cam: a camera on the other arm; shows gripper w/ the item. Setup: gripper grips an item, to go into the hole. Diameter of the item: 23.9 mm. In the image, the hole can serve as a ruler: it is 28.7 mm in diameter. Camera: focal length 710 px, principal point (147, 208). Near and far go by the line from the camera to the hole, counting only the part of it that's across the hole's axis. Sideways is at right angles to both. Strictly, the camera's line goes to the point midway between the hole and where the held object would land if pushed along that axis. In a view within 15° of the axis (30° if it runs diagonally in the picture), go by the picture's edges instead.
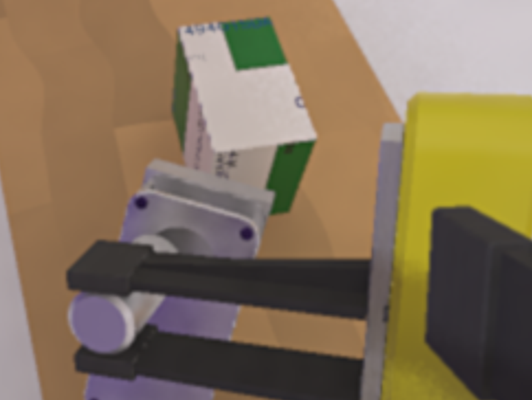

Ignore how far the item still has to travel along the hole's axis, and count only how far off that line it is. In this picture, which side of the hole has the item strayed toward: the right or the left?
It has strayed toward the left.
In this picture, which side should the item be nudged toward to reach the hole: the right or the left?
It should be nudged toward the right.
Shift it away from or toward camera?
Toward
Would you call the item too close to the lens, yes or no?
No
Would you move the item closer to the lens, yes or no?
Yes
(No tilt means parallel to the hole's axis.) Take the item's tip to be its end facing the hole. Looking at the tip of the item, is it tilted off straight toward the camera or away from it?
Toward
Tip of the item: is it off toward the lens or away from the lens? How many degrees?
Toward the lens, 4°
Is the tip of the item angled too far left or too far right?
Too far right
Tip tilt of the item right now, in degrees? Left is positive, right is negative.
-5°
